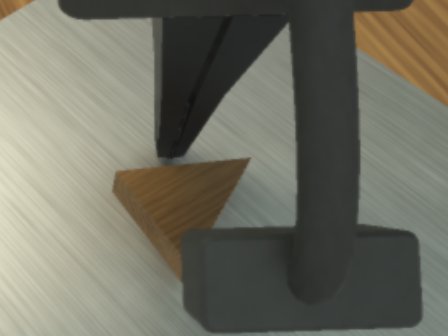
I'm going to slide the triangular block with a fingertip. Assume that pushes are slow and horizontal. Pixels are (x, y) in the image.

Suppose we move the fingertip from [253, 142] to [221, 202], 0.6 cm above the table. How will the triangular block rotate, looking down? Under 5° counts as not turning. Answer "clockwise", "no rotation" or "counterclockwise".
clockwise
